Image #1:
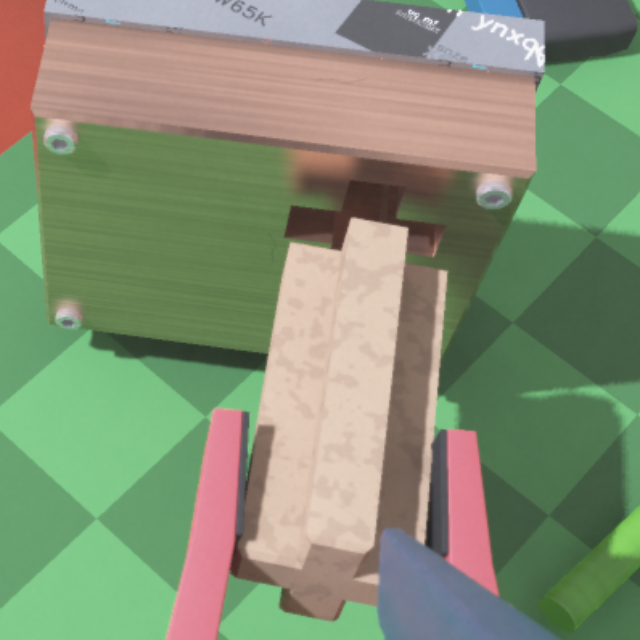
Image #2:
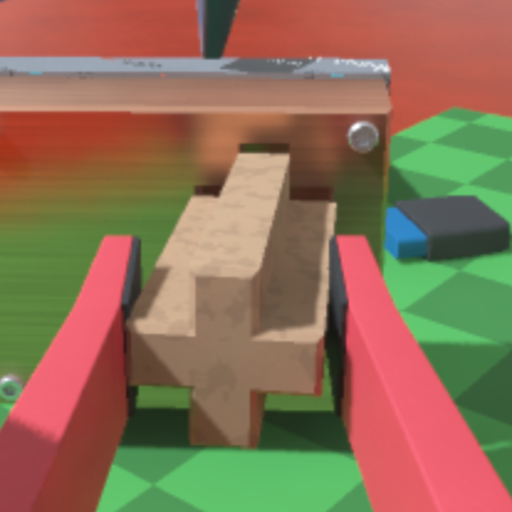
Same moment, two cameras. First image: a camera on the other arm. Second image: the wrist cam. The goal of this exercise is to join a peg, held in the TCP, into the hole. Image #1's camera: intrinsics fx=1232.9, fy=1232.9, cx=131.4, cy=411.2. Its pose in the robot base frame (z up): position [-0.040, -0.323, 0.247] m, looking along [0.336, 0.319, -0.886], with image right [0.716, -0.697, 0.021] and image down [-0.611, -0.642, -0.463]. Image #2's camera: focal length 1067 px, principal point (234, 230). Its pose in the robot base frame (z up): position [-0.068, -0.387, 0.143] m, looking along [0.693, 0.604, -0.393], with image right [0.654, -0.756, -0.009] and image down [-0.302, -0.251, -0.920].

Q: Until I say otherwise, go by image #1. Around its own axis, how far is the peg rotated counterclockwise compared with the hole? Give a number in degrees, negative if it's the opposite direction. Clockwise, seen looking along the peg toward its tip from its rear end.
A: -1
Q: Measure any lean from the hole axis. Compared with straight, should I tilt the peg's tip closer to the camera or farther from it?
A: Closer to the camera.
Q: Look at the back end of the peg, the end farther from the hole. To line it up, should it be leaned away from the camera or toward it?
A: Away
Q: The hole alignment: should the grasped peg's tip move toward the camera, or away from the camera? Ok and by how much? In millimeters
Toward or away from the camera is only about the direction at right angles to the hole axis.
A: 1.0 mm away
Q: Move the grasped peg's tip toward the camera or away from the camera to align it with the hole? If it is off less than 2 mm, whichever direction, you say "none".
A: none
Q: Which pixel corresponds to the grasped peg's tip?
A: (363, 269)
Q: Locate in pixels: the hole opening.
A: (363, 231)
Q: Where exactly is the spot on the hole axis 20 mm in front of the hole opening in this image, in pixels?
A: (357, 322)
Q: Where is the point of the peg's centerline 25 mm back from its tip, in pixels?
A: (348, 382)
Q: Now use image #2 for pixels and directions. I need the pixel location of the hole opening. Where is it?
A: (263, 208)
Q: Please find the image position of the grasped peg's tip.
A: (263, 221)
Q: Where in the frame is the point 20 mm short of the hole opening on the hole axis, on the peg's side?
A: (260, 248)
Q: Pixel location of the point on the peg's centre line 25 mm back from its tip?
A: (250, 266)
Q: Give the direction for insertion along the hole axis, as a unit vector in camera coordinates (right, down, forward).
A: [0.06, -0.39, 0.92]
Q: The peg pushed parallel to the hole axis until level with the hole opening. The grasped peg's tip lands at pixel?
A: (265, 204)
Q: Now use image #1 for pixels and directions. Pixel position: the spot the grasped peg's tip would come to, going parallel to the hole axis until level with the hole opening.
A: (366, 228)
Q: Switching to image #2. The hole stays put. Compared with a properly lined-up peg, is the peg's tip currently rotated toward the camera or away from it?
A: The tip is rotated 4° away from the camera.
